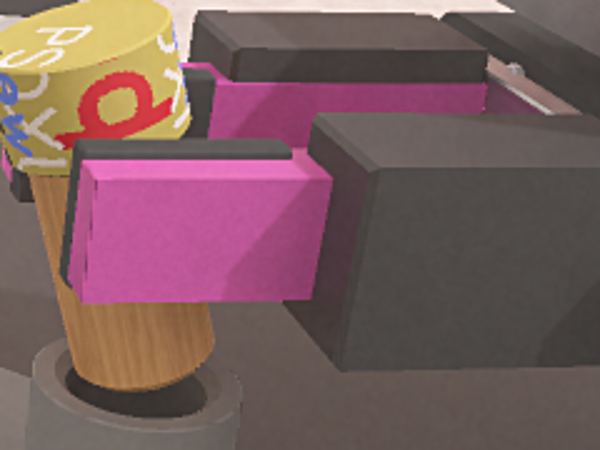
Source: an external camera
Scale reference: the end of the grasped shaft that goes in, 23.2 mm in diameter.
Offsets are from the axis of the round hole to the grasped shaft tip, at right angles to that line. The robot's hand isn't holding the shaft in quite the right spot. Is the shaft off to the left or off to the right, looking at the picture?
It's off to the right.
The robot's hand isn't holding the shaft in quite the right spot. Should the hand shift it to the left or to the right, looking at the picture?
It should shift it to the left.
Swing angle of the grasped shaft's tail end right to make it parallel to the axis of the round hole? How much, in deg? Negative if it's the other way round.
17
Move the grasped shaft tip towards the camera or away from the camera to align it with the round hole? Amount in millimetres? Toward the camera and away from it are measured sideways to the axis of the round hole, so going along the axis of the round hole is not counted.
0.4 mm towards
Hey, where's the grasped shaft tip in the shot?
(145, 360)
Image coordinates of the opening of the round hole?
(137, 376)
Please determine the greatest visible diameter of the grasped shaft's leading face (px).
117
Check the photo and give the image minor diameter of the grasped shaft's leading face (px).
58
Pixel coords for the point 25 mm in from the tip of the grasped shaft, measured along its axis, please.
(116, 226)
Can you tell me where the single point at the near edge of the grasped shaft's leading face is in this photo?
(142, 391)
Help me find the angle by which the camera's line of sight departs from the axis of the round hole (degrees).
62
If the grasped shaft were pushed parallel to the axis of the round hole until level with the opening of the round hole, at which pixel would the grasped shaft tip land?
(143, 376)
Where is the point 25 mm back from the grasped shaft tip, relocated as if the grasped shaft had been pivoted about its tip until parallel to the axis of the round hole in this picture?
(165, 221)
